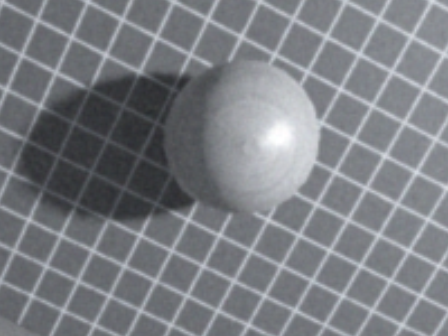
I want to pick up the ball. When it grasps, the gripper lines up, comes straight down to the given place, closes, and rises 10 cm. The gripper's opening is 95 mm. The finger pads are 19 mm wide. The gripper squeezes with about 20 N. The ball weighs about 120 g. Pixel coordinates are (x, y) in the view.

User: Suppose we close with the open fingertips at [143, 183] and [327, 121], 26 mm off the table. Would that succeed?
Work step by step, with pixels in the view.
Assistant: Way in: clear.
The fingers overlap it by 47 mm from their tips.
Width at the pads: 73 mm
Once gripped, the pads press on it head-on.
Weight: about 120 g
Center of mass: [240, 138], 7 mm horizontally from the middle of where it's gripped
The pads can hold that.
Answer: Yes
